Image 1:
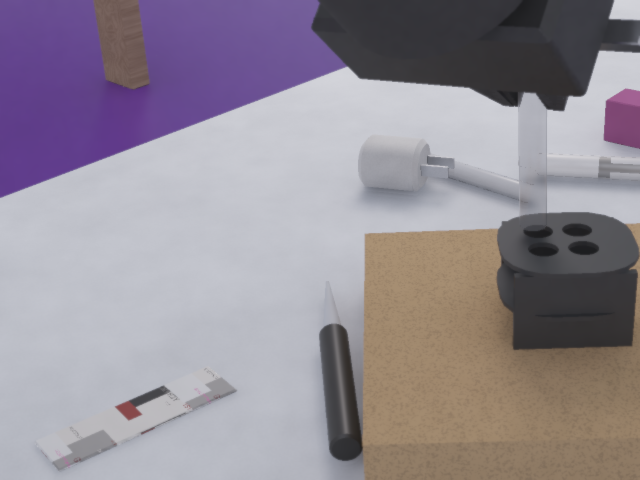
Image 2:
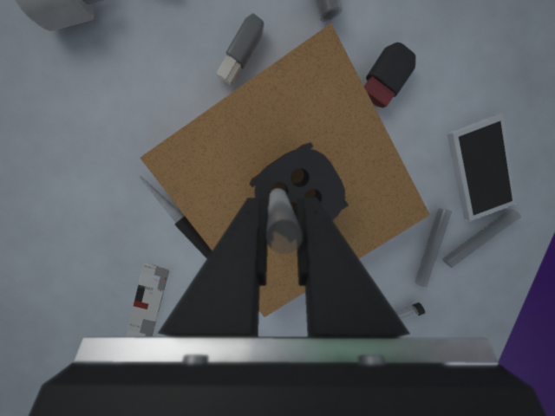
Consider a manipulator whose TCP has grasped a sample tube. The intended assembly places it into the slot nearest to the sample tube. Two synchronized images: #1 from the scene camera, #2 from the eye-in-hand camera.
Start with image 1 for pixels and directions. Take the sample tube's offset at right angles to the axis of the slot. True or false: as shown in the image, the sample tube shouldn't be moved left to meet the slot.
True

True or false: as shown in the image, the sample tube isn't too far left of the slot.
False

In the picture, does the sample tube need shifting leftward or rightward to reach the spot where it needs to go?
It needs shifting rightward.

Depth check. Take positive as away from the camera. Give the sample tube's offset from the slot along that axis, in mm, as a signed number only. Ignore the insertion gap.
-2.1

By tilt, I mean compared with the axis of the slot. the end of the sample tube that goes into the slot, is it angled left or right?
right

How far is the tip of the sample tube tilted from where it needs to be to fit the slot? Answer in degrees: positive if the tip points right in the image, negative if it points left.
+1.7°

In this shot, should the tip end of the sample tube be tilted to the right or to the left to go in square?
It should be tilted to the left.
